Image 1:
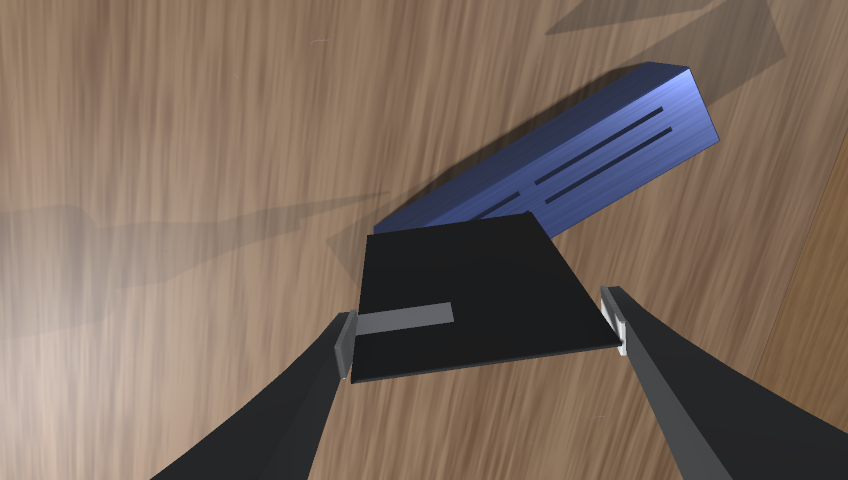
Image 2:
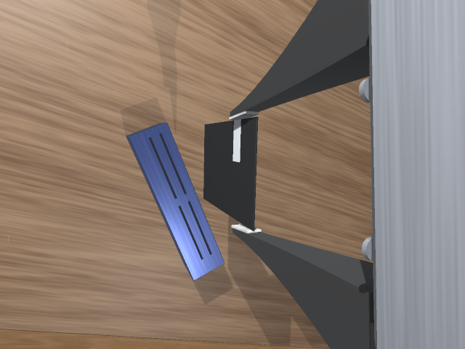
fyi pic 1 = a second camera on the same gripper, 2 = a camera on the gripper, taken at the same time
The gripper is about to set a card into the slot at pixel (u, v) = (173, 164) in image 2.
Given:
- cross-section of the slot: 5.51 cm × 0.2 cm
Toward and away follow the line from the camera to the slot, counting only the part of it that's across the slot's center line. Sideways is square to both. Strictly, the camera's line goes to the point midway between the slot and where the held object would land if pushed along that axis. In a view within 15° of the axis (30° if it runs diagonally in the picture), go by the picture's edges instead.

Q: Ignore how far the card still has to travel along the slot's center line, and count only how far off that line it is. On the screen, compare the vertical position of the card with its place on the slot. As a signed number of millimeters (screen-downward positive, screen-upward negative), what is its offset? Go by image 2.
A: -5.7 mm
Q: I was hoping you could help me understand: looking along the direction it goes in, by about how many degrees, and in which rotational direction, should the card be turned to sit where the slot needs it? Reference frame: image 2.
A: 23° counterclockwise
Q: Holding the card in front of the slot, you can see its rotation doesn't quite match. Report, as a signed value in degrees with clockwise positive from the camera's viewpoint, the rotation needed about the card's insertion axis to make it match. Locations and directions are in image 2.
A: -23 degrees
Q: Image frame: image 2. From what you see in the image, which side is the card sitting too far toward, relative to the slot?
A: The right
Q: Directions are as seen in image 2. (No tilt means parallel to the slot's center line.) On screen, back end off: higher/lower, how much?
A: Higher, 2°
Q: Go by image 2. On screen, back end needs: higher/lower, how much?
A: Lower, 2°
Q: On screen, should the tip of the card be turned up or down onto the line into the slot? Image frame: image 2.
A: up
